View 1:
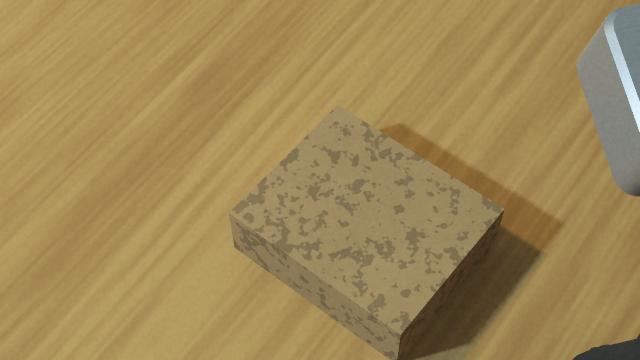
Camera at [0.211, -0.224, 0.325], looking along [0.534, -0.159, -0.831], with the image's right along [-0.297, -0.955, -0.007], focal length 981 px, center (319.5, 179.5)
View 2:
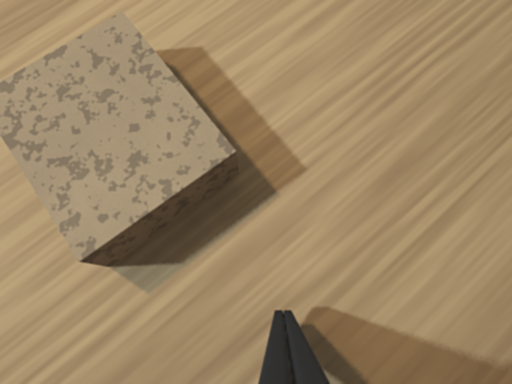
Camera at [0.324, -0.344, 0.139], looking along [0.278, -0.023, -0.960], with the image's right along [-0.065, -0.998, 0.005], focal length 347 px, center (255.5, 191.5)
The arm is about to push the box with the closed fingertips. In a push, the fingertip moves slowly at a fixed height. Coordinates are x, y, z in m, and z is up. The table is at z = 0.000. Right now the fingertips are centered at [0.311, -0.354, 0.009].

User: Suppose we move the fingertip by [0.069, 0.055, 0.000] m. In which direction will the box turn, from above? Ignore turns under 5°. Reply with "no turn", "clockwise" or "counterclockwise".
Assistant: no turn

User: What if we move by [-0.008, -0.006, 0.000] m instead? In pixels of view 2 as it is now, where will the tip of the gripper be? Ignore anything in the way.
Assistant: [302, 352]

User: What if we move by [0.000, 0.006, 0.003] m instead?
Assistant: [265, 330]

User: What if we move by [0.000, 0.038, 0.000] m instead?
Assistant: [175, 336]
